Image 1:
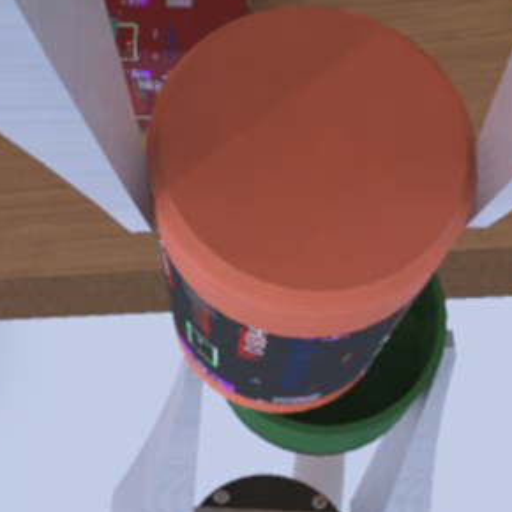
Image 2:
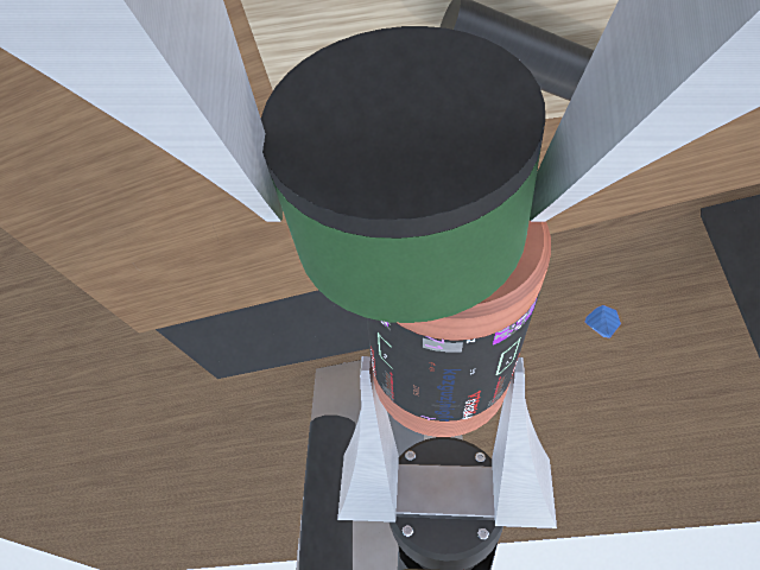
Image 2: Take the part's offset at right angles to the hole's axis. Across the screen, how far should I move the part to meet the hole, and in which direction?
10.1 mm to the left
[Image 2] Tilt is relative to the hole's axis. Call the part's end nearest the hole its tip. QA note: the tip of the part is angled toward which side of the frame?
Right
